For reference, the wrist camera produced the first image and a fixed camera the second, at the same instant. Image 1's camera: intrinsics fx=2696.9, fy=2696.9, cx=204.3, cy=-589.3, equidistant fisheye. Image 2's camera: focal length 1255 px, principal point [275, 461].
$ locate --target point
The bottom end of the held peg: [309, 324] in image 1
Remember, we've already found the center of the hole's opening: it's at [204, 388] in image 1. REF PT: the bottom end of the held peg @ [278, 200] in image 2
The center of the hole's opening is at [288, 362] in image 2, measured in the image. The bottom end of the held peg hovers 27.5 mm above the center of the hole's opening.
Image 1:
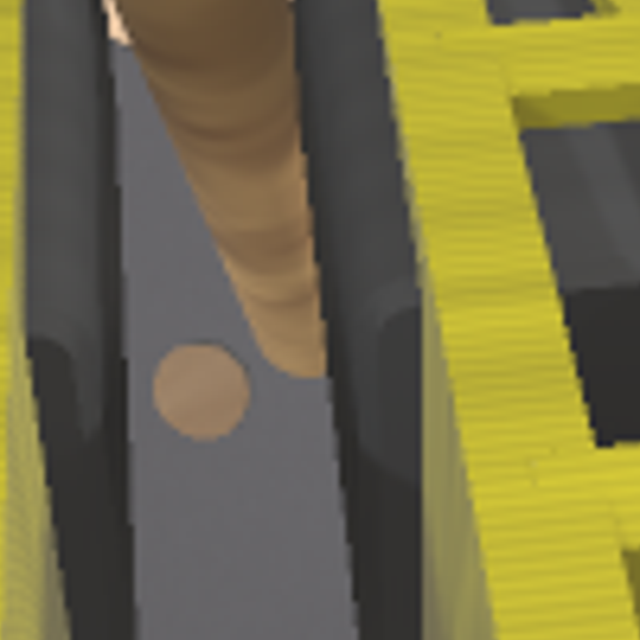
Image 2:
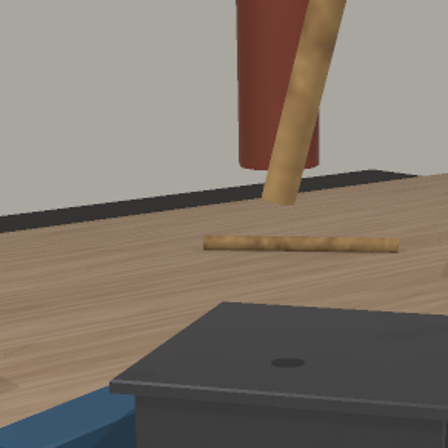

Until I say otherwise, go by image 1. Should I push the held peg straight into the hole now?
Not yet. Swing the held peg's tail end 14° right and 5° down in the image, pivoting on its tip. Move the held peg 1.6 mm left and 0.6 mm down in the image. Then guide it straight in.
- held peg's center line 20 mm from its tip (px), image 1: [278, 228]
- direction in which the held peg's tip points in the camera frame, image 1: [0.10, 0.52, 0.85]
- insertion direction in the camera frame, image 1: [-0.13, 0.44, 0.89]
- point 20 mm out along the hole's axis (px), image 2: [287, 245]
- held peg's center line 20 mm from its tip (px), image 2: [309, 75]
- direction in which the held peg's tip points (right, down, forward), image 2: [-0.24, 0.89, 0.38]
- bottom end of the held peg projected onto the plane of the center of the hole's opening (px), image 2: [279, 364]
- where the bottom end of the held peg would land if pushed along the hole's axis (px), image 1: [231, 379]
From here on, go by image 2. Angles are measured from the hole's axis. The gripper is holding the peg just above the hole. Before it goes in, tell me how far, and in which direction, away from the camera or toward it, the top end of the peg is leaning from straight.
3 degrees, toward the camera
